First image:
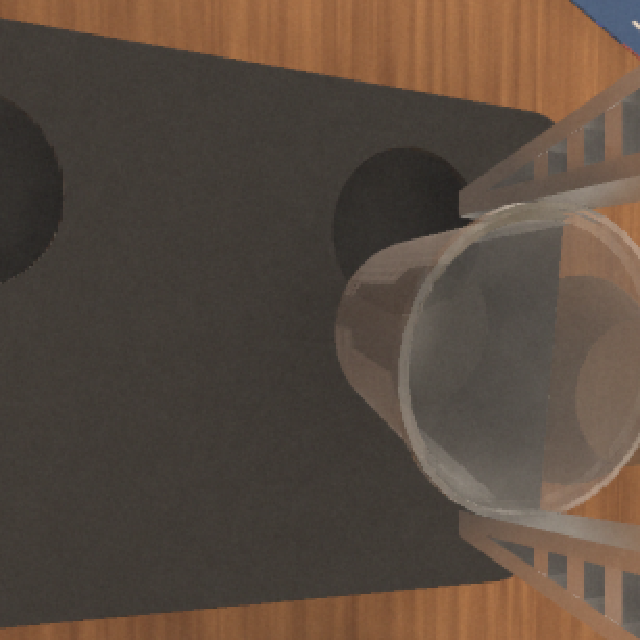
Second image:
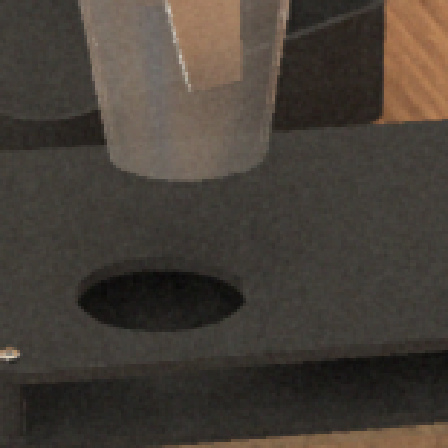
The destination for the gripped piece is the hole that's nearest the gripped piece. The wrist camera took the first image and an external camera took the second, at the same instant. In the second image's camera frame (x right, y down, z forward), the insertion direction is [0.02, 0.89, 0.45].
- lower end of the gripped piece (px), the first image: (414, 328)
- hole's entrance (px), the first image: (409, 232)
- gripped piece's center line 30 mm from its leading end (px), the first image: (506, 354)
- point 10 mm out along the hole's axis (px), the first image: (433, 231)
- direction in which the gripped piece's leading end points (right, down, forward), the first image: [-0.44, -0.16, 0.88]
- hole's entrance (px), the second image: (160, 293)
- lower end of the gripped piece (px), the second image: (187, 152)
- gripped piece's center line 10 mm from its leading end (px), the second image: (186, 104)
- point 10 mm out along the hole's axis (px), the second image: (160, 247)
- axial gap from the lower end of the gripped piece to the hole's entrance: 21 mm
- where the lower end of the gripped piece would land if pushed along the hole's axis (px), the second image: (188, 250)
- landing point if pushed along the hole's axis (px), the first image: (365, 320)
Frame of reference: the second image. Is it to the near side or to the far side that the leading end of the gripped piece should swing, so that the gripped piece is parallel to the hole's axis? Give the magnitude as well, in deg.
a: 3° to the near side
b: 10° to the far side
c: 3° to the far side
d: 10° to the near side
c
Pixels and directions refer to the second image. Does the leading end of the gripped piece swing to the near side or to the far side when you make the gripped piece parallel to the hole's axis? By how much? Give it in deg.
far side, 3°
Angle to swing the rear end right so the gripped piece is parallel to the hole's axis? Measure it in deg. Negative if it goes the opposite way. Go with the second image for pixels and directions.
+1
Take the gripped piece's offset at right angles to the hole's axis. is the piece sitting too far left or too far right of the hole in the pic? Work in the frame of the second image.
too far right
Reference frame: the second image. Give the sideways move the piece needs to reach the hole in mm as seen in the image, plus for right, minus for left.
-6 mm
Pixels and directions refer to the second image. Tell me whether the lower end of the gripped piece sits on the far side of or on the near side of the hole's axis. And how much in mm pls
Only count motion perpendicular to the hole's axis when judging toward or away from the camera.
far side, 19 mm
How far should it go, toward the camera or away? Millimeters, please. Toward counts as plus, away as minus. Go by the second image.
+19 mm
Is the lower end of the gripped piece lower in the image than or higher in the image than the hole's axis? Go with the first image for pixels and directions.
lower
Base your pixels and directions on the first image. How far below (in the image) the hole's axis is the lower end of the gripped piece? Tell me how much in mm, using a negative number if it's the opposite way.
+18
